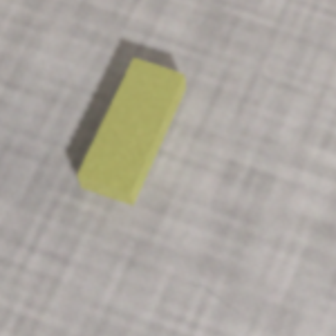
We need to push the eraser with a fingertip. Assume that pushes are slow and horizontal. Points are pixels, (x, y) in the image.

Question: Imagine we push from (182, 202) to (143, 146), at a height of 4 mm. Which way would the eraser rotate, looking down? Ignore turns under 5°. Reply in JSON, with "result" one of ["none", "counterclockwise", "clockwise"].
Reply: {"result": "clockwise"}
